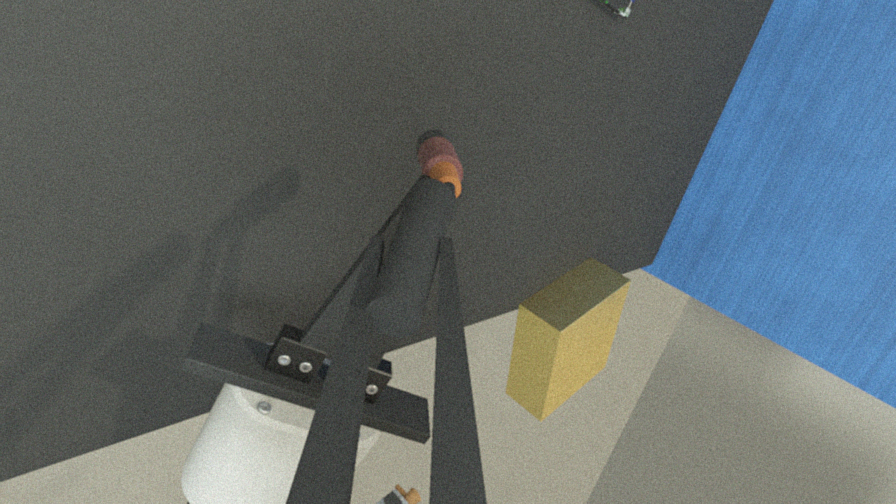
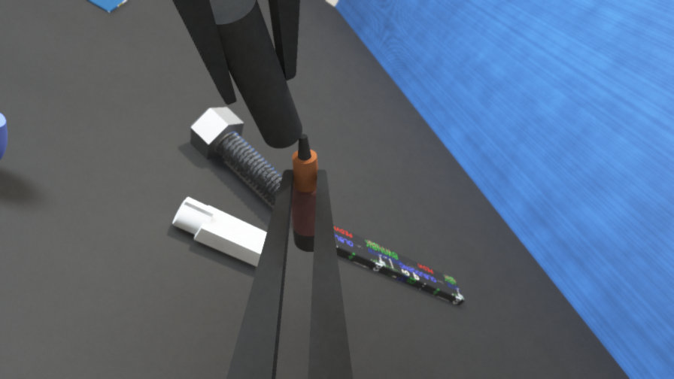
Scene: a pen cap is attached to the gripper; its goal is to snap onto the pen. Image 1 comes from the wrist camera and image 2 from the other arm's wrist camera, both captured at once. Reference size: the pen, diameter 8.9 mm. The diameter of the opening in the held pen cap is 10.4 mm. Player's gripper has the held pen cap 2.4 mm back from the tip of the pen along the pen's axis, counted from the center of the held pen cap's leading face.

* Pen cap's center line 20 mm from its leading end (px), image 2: (263, 87)
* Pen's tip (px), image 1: (451, 198)
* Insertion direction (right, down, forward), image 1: [-0.12, -0.46, 0.88]
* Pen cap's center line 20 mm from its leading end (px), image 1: (417, 242)

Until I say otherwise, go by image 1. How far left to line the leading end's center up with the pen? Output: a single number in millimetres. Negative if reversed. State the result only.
-5.1

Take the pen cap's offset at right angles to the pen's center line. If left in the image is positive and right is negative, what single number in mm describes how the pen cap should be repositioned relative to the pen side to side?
-5.1 mm

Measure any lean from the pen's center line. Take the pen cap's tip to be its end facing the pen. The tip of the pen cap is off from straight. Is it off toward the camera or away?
toward

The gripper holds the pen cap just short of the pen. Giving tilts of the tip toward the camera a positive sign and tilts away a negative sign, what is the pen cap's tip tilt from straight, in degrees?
+8°

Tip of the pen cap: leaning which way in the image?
Right

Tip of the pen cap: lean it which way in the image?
Left
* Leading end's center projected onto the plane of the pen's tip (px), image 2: (283, 138)
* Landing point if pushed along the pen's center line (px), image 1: (431, 193)
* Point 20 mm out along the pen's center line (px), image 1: (461, 229)
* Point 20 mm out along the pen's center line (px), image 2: (298, 77)

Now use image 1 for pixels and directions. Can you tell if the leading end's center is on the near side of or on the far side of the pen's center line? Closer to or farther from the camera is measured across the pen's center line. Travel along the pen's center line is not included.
Near side
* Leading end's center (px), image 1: (431, 196)
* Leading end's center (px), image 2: (282, 132)
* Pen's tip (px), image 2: (303, 136)

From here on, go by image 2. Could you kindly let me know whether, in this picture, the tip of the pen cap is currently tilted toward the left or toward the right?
The tip is tilted toward the right.

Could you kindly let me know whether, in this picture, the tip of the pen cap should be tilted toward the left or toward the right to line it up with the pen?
The tip should be tilted toward the left.
